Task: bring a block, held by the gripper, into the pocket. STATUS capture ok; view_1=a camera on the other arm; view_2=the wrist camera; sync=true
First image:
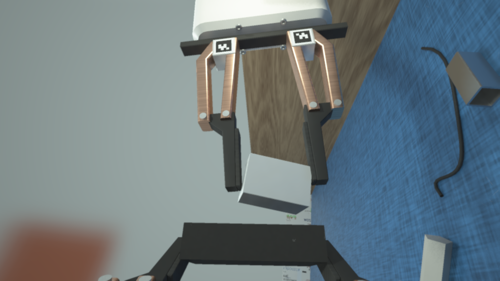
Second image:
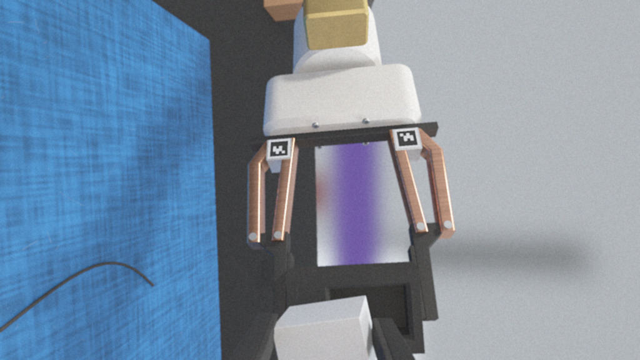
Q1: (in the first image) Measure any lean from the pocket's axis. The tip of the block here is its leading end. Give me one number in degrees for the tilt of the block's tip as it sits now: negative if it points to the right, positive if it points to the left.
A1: +9°
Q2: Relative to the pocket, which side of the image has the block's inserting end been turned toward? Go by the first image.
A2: Left
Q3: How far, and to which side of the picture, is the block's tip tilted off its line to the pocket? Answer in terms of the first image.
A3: 9° to the left
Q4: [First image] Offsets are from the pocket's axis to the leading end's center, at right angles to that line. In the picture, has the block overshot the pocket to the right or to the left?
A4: It has overshot to the right.
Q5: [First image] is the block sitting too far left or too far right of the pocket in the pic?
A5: too far right
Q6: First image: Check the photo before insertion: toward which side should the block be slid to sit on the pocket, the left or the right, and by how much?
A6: The left, 18 mm
